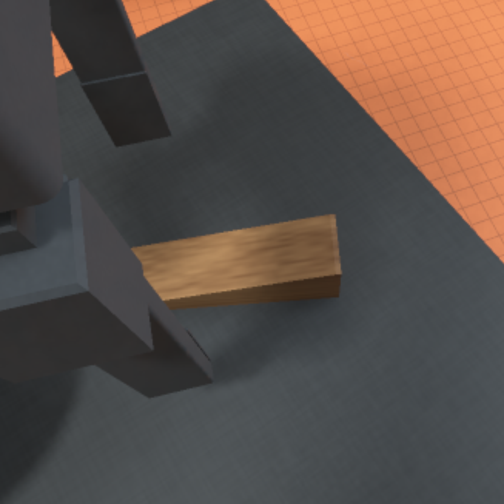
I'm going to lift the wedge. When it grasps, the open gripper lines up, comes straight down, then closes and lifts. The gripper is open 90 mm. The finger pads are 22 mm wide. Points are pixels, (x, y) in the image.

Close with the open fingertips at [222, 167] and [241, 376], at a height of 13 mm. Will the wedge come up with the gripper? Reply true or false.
true
